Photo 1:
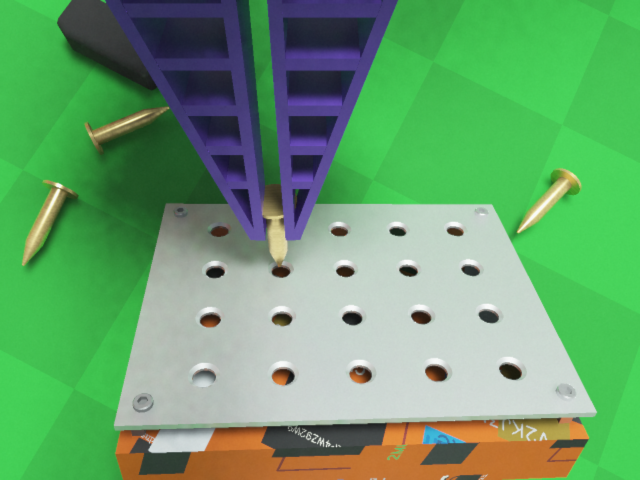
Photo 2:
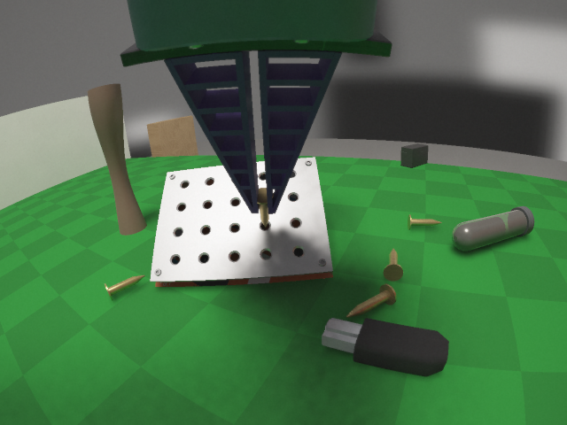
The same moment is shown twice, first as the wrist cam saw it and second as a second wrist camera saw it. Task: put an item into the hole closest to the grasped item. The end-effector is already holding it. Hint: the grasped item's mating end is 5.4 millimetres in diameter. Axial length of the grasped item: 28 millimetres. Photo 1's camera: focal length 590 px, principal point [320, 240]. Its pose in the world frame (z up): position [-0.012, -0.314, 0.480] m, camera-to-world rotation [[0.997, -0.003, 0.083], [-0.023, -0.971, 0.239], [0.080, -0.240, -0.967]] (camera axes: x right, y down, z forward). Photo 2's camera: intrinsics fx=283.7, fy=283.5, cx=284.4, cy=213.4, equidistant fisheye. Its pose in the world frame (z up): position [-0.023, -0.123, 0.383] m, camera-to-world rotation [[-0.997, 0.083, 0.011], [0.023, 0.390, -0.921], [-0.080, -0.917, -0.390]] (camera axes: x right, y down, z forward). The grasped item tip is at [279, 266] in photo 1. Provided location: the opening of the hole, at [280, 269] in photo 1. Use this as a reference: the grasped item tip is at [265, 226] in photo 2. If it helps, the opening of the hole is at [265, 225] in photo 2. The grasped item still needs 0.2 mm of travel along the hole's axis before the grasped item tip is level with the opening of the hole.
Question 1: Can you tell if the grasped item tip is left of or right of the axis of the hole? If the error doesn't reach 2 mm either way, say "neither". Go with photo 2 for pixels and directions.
neither
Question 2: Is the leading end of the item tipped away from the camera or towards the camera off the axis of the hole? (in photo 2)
Towards
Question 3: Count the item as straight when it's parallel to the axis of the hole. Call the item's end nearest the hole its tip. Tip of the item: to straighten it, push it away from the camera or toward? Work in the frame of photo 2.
Away
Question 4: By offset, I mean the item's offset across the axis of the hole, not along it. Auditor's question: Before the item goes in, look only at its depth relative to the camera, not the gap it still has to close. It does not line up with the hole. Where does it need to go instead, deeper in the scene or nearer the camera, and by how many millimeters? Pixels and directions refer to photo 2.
Deeper in the scene, 1.1 mm
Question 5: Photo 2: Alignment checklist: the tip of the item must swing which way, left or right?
right
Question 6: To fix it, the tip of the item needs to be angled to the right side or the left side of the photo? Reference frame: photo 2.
It needs to be angled to the right side.
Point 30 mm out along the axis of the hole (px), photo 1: [281, 183]
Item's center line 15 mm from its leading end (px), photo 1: [276, 232]
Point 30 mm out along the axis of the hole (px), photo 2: [258, 199]
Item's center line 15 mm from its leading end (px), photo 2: [264, 210]
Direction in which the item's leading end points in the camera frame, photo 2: [0.00, 0.65, 0.76]
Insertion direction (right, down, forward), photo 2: [0.05, 0.49, 0.87]
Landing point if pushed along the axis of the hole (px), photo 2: [265, 226]
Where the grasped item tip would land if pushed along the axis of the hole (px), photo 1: [279, 266]
